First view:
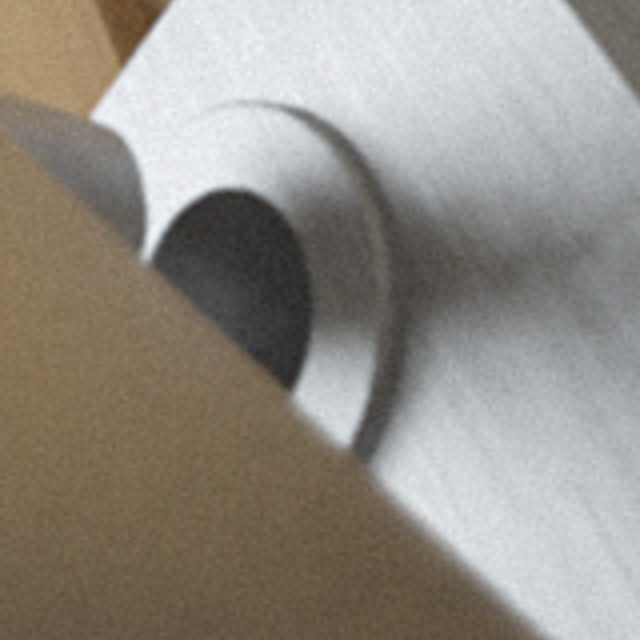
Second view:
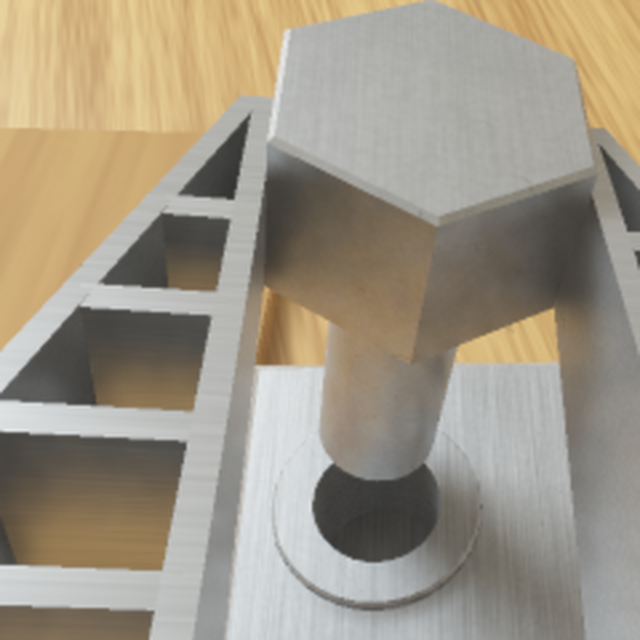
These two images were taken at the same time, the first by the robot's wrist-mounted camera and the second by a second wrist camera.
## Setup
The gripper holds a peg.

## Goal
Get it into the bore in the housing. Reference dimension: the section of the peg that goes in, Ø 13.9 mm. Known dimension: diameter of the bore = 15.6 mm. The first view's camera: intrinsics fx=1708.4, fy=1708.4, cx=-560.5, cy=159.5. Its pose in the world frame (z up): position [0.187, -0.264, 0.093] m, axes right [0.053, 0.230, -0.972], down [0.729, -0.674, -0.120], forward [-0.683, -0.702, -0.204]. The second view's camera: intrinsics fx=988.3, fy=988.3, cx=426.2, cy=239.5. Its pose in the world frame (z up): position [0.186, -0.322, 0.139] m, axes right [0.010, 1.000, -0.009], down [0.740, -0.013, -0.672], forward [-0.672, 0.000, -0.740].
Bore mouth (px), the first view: [217, 319]
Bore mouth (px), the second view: [376, 501]
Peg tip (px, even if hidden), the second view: [375, 437]
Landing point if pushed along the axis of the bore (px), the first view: [188, 253]
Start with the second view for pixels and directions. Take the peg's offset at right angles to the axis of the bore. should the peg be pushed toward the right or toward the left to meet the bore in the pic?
toward the left
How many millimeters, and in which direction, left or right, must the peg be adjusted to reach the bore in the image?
1 mm, left
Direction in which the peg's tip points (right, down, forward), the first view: [0.93, 0.24, 0.28]
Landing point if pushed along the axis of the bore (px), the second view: [378, 465]
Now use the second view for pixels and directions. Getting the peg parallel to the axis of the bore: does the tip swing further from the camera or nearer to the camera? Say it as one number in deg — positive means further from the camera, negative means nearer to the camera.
1
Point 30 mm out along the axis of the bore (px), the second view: [362, 357]
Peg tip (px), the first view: [87, 240]
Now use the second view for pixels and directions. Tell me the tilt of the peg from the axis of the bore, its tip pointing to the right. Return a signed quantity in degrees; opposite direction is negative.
-8
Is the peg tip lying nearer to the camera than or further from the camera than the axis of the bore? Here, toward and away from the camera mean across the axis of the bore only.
Further
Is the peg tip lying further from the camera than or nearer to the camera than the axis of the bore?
Further
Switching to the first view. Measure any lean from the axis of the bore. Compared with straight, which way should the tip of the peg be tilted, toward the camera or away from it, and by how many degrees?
Toward the camera, 5°
